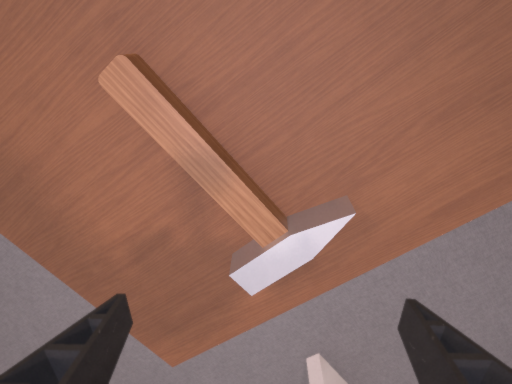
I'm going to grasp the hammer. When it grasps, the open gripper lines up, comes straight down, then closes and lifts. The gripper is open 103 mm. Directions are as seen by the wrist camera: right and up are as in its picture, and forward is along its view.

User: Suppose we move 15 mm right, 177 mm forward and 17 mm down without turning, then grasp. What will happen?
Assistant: It swings in the fingers, since they grip too far from its center of mass.
